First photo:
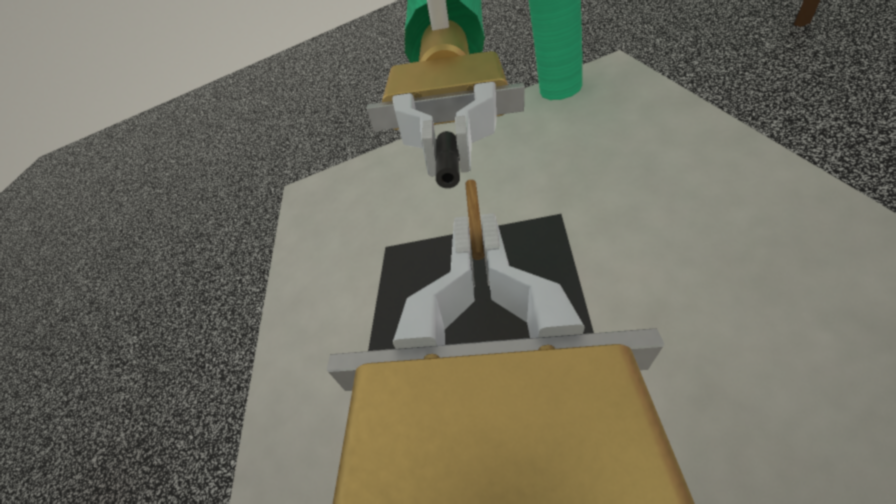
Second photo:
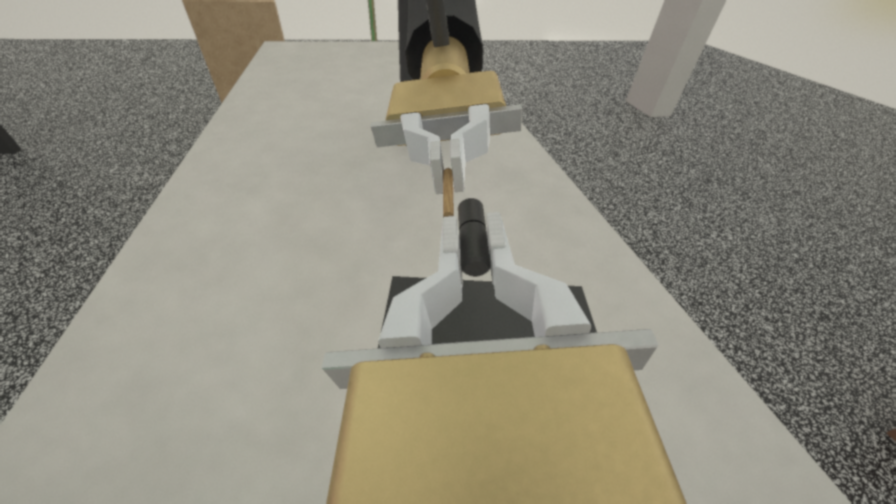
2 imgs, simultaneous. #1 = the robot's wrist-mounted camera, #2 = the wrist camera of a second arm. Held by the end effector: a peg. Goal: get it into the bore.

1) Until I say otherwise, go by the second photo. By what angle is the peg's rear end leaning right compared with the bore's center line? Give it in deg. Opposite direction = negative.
0
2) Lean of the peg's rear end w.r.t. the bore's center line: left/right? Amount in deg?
0°
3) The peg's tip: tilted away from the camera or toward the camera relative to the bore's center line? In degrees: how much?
Toward, 6°
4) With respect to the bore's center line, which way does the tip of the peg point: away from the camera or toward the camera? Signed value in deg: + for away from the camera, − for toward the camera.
-6
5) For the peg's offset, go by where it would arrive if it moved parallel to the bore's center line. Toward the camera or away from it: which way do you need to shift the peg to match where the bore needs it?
Toward
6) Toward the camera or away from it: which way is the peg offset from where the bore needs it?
Away
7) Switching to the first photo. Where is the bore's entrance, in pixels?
(447, 178)
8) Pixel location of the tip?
(470, 183)
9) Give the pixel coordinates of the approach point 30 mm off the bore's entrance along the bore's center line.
(448, 218)
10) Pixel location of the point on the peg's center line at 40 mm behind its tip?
(477, 246)
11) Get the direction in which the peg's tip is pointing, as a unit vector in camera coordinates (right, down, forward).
[-0.03, -0.79, 0.61]
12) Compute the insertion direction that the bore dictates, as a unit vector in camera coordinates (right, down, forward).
[-0.02, -0.72, 0.69]
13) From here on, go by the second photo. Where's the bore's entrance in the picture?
(470, 208)
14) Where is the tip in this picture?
(448, 216)
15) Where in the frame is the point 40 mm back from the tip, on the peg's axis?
(448, 176)
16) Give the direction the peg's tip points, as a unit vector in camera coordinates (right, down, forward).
[0.01, 0.65, -0.76]
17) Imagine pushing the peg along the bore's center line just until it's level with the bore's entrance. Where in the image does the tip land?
(448, 217)
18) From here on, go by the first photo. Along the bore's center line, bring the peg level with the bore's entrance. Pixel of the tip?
(470, 183)
